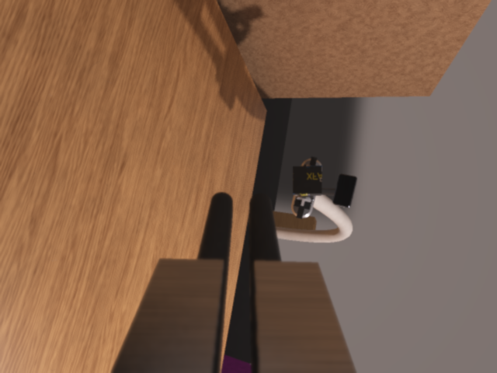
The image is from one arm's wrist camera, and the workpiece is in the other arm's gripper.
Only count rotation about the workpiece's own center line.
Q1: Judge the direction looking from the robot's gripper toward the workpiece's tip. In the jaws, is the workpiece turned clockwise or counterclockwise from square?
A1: Clockwise
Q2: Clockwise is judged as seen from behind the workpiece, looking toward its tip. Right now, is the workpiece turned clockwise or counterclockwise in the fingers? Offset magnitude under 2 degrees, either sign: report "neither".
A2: Clockwise
